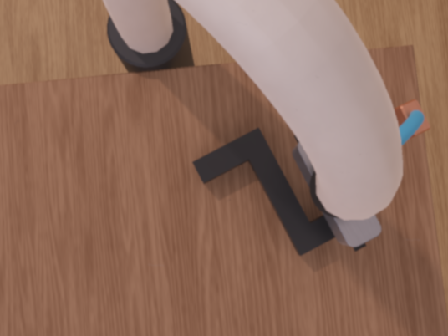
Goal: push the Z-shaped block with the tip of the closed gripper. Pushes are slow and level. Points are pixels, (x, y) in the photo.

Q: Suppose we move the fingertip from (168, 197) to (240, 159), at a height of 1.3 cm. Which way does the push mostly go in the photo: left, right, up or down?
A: right

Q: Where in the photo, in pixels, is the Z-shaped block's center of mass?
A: (278, 191)

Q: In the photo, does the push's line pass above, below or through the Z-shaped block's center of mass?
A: Above it

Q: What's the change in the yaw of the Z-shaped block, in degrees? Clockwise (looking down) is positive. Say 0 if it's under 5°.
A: 18
